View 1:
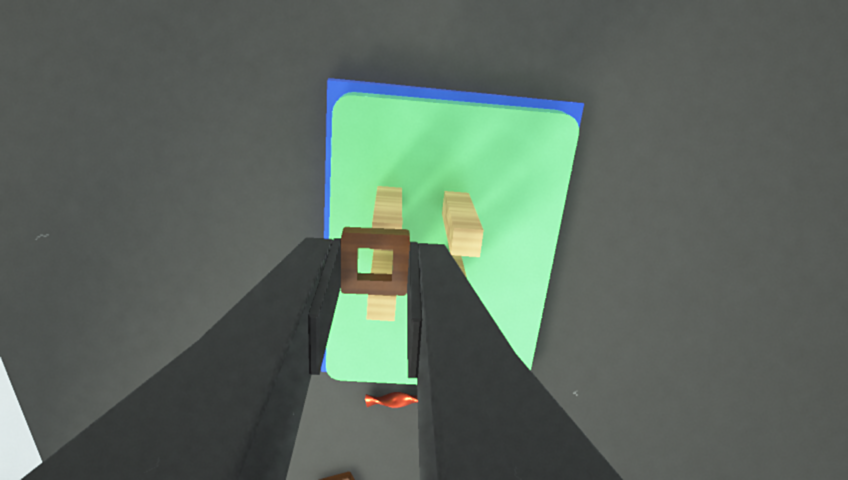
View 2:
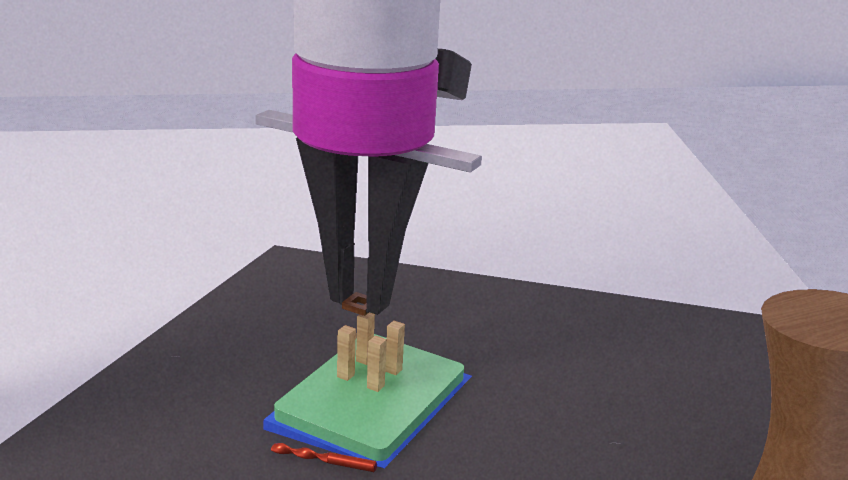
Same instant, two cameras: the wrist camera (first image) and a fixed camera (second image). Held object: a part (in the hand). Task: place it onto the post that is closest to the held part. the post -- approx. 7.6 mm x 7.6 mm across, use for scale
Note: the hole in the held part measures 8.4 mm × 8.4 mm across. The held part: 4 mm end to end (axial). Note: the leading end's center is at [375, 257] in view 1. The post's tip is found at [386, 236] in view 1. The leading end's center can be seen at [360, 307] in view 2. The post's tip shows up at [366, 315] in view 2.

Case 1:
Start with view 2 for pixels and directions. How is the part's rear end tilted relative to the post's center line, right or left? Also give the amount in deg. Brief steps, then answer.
Leading end at [360, 307]
10 mm back along its center line: [360, 292]
If it were straight, that would be at [360, 292]
The difference has a component of 0.1 px right
At about 1.71 px/mm, that's 0.1 / 1.71 = 0.1 mm
Its rear end leans asin(0.1 / 10) = 1° that way, so its leading end points left
Final answer: right, 1 degree
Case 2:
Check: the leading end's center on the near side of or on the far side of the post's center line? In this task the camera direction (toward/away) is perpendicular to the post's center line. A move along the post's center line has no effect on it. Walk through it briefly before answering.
View 2: leading end at [360, 307], post at [366, 315]
View 1: leading end at [375, 257], post at [386, 236]
Let g be the gap along the axis, d the offset away from view 2's camera, and s the offset to the right in view 2
s ≈ -3.6 mm
In view 2 it looks 4.6 mm out along the axis: 0.87 g + 0.49 d = 4.6
In view 1 it looks 5.3 mm out along the axis: 0.38 g - 0.79 d - 0.48 s = 5.3
Solving: g = 6.2 mm, d = -1.6 mm
Final answer: near side
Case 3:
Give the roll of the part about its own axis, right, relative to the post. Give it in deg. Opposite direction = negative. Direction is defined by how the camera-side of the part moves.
+1
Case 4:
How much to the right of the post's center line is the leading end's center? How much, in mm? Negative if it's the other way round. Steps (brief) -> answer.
Leading end at [360, 307], post at [366, 315]
Gap along the axis ≈ 6.2 mm
Pushed straight on, it lands at [359, 316]
Its miss has a component of 6.1 px left
Scale that way ≈ 1.68 px/mm
Offset = 6.1 / 1.68 = 3.6 mm
Final answer: -3.6
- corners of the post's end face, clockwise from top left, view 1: [372, 221], [402, 224], [400, 251], [370, 249]
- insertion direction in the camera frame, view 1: [-0.04, -0.38, 0.92]
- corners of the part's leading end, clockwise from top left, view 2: [341, 308], [355, 297], [378, 305], [364, 316]
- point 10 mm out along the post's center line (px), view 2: [366, 300]
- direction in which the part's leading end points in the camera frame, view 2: [-0.07, 0.90, 0.42]
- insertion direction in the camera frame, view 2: [-0.06, 0.90, 0.42]
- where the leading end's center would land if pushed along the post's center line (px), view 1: [376, 247]
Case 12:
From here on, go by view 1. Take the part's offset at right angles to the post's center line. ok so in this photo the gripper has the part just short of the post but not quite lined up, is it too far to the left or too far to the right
too far to the left
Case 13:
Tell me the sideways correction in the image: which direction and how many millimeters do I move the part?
Right, 2.2 mm
